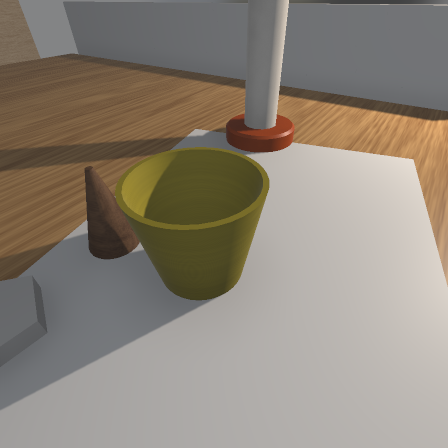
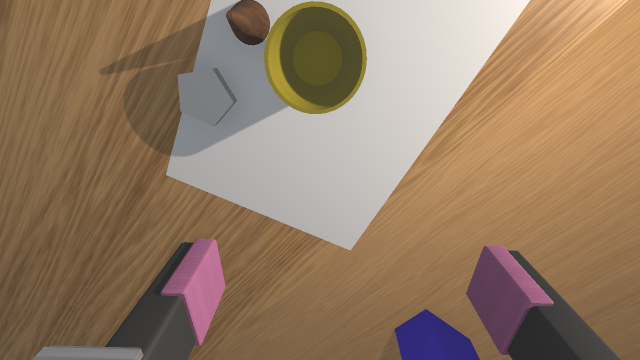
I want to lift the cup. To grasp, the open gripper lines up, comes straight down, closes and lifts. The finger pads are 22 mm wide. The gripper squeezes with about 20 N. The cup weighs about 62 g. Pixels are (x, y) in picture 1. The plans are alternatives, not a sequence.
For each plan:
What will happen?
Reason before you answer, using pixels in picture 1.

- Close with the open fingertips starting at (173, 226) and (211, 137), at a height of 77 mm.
Way in: clear.
Between the pads: nothing. They close 4 mm short of it.
Answer: The fingers miss it, and close on air.

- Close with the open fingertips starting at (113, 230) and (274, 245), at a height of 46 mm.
Way in: clear.
The fingers overlap it by 27 mm from their tips.
Width at the pads: 81 mm
Once gripped, the pads press on it about 15° from head-on.
Weight: about 62 g
Center of mass: (198, 232), 20 mm horizontally from the middle of where it's gripped
The pads can hold that.
Answer: It's held firmly, and lifts cleanly.

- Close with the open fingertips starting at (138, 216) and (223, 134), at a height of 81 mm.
Way in: clear.
Between the pads: nothing. They close 8 mm short of it.
Answer: The fingers miss it, and close on air.
